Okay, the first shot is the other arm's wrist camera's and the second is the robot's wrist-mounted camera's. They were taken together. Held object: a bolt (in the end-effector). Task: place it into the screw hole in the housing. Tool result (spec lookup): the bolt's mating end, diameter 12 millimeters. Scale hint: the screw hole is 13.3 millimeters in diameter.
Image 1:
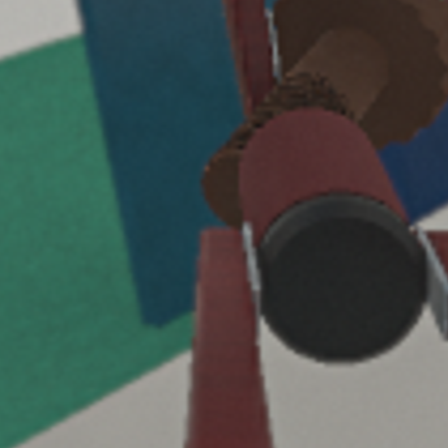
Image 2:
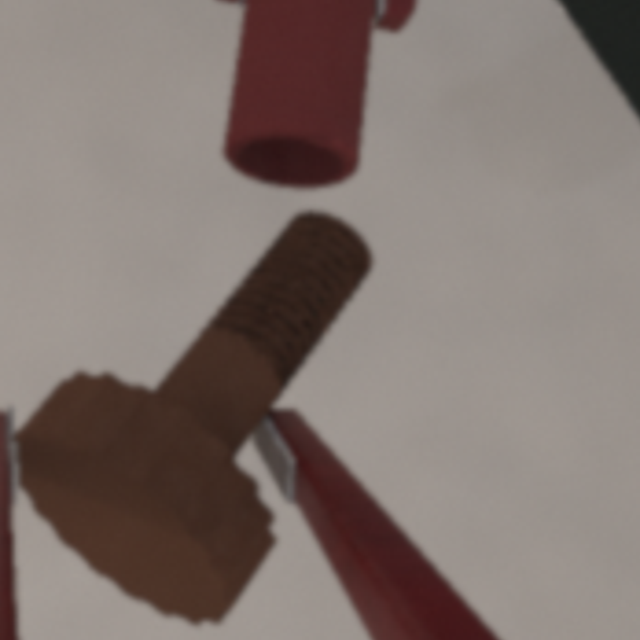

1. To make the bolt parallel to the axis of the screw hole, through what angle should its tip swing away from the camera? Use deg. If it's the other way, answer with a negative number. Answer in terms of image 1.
-7
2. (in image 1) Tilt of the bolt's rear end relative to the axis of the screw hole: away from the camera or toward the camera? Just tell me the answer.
Toward
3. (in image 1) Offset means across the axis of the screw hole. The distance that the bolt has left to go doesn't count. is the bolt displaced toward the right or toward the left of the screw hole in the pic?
toward the left
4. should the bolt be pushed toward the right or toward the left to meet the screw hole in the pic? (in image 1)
toward the right
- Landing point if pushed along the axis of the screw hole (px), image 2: (337, 189)
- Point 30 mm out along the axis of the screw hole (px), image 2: (260, 394)
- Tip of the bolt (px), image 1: (241, 195)
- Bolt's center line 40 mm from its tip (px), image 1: (354, 59)
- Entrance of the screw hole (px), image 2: (289, 162)
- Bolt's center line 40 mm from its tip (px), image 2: (154, 474)
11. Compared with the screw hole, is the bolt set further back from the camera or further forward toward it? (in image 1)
Further back
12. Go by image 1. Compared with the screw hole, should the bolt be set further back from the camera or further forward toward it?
Further forward
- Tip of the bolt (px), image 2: (331, 244)
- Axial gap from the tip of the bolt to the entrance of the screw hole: 7.7 mm
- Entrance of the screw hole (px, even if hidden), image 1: (308, 175)
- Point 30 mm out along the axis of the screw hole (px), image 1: (287, 103)
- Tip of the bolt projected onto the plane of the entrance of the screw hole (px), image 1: (245, 217)
